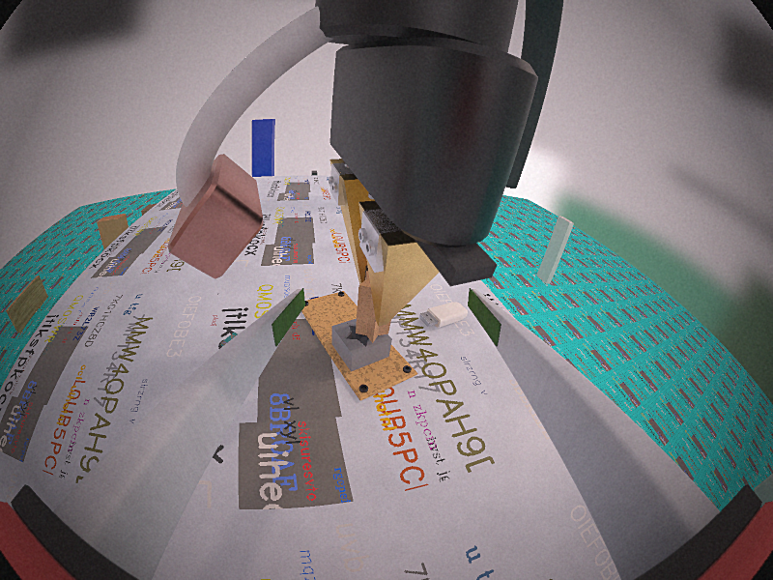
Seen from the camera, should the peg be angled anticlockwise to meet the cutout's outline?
Yes
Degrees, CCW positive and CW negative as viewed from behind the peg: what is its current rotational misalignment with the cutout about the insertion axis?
-11°
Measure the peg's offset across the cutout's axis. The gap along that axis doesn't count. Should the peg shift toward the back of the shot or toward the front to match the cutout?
Toward the front
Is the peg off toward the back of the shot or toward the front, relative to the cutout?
Toward the back
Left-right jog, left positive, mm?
6.6 mm
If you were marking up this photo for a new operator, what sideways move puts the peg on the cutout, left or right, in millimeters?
Left, 6.6 mm
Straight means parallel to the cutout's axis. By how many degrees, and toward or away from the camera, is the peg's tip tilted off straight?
10 degrees, away from the camera.
